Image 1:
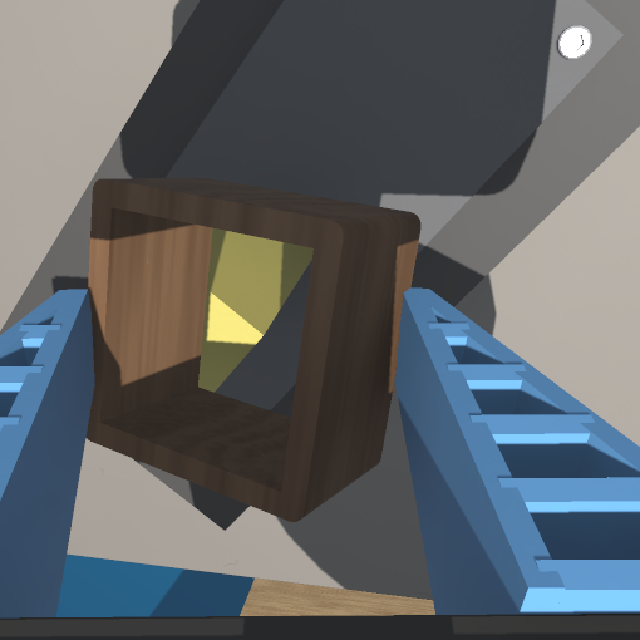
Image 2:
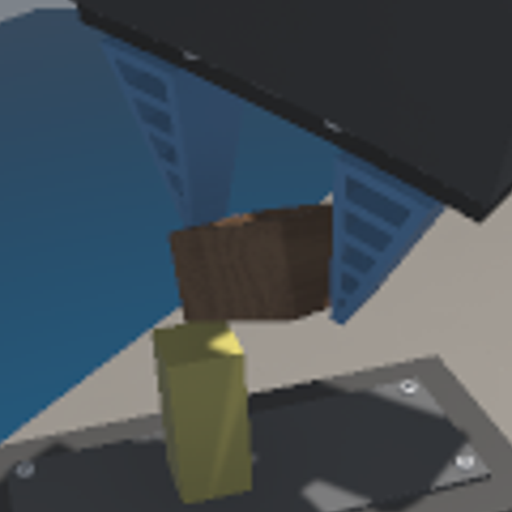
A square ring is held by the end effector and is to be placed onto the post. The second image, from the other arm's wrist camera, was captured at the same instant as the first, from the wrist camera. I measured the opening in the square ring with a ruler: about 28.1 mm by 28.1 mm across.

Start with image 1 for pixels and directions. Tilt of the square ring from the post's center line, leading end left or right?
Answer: Right
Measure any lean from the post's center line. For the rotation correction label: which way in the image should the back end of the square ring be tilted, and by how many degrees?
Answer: Right, 17°
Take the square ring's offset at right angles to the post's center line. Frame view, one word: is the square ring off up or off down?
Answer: up
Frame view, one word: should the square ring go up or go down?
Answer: down
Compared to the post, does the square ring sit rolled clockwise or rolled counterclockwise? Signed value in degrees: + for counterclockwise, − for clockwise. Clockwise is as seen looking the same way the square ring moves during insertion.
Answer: 35
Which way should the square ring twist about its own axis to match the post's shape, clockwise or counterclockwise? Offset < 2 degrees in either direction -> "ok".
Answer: Clockwise
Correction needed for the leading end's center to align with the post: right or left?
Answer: Left
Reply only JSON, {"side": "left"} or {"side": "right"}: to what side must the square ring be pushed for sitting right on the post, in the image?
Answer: {"side": "left"}
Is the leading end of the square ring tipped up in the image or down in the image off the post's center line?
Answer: Down
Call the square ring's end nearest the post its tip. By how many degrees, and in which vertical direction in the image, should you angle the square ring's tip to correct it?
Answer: 12° up
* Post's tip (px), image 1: (185, 337)
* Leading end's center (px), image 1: (287, 318)
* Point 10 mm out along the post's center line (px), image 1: (162, 364)
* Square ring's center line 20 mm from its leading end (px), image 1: (202, 343)
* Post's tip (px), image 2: (196, 340)
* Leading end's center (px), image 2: (283, 305)
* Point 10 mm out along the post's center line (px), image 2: (192, 305)
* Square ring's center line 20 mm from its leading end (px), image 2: (269, 222)
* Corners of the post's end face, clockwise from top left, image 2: (150, 329), (223, 315), (244, 352), (167, 367)
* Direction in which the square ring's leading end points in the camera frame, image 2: [0.19, 0.95, 0.24]
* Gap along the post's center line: 11 mm
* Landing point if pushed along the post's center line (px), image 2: (285, 344)
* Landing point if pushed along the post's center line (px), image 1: (303, 291)
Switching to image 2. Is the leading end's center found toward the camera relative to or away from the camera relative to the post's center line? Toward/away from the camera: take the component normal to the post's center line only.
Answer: Toward
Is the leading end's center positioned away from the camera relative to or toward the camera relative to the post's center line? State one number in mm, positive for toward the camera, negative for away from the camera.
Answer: 5
